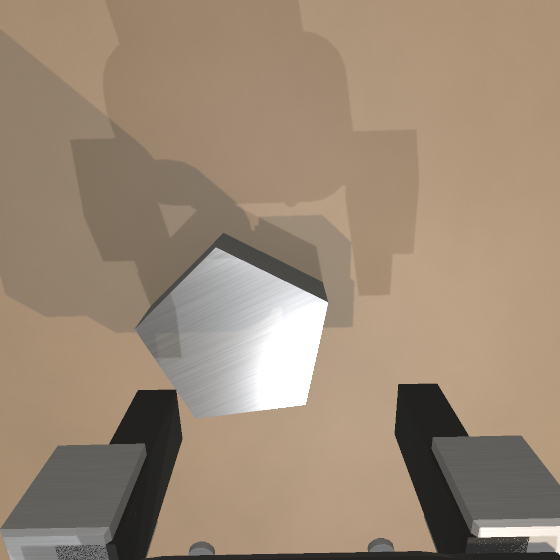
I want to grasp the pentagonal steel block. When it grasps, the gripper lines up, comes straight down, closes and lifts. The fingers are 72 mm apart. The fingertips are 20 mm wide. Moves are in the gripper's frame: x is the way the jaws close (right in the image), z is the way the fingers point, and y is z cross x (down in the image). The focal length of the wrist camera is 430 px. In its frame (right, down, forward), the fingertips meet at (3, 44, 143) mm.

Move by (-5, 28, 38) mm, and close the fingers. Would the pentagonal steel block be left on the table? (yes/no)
yes

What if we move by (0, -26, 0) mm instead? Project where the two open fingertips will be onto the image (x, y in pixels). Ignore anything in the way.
(170, 346) and (401, 340)

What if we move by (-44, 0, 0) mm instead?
(48, 417) and (263, 412)

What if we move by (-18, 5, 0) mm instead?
(127, 427) and (341, 422)

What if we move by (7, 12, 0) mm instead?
(203, 443) and (414, 438)
